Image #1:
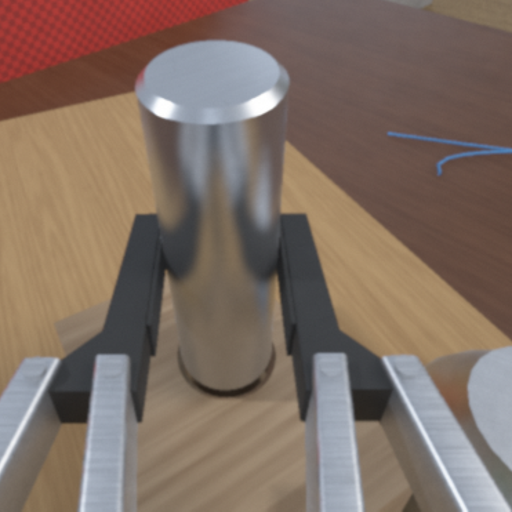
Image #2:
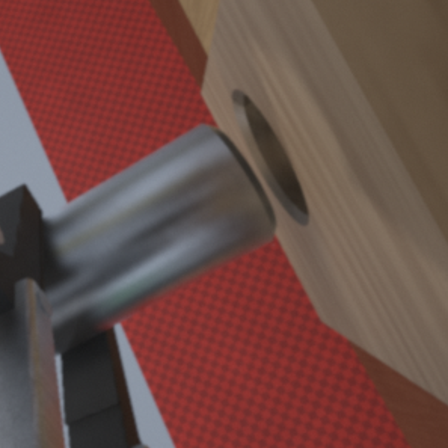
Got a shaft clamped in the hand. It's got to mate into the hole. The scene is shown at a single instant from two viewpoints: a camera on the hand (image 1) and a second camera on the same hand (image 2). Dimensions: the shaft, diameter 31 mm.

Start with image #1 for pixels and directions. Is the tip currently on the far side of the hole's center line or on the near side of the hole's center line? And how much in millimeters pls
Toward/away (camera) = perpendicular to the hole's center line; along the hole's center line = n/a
2.9 mm to the near side
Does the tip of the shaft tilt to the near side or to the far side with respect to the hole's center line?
Far side
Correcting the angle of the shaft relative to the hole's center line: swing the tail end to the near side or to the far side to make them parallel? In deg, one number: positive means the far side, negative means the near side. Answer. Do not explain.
4.0
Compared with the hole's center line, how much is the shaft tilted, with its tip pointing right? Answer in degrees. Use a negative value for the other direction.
1.8
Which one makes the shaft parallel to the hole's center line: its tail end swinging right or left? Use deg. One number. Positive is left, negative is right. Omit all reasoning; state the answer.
-1.8
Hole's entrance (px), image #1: (226, 352)
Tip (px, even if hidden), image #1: (226, 348)
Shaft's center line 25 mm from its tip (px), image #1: (224, 306)
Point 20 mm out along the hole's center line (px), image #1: (226, 318)
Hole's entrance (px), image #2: (268, 158)
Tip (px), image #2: (242, 178)
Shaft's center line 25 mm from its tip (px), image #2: (145, 232)
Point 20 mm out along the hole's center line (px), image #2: (187, 198)
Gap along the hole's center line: 7.2 mm
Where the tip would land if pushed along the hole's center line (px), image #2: (273, 163)
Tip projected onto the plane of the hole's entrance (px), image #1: (226, 360)
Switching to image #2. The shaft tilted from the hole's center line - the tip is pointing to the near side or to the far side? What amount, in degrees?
2.6° to the far side
